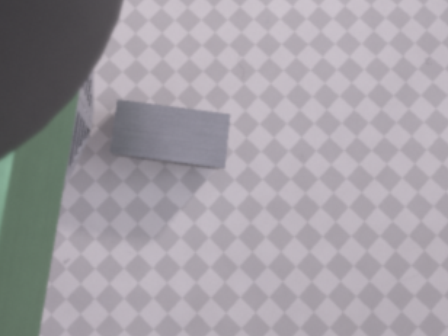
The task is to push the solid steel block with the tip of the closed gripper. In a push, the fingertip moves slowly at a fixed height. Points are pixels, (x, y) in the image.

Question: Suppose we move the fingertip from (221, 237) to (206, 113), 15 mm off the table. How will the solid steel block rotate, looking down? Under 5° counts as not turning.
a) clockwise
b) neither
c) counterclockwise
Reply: c
